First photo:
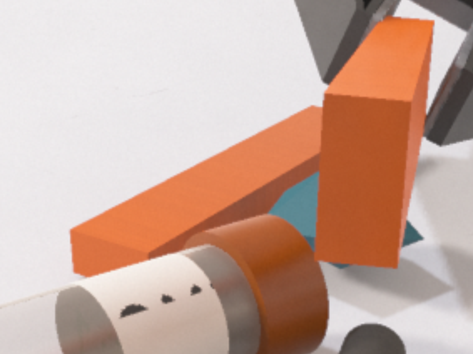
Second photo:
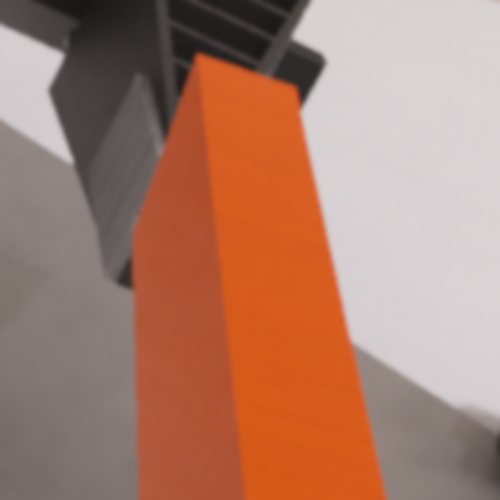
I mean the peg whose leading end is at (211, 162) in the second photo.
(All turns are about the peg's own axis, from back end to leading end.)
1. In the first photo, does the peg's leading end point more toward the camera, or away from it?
toward
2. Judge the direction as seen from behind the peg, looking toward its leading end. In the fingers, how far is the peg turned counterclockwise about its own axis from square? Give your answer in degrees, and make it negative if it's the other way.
-23
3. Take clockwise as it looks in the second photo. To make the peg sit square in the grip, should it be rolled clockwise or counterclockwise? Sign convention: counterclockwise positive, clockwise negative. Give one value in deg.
23
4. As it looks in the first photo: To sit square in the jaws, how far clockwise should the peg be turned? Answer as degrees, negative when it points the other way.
23
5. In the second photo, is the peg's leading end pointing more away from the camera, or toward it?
away
